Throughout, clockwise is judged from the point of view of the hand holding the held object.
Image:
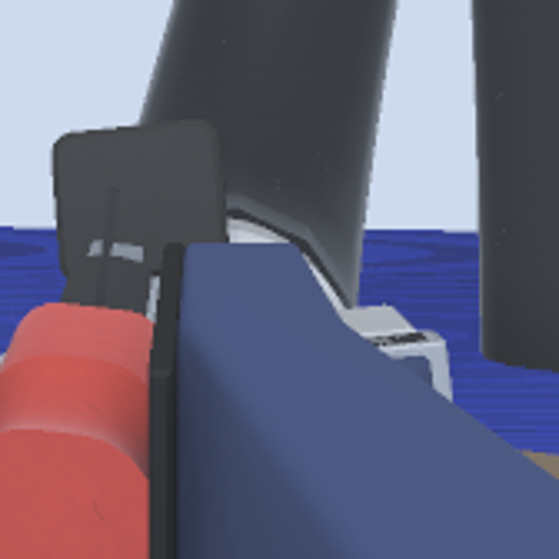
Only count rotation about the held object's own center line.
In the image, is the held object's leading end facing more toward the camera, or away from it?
away
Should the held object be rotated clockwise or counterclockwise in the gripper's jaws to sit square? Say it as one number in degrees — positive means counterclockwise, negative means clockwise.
7
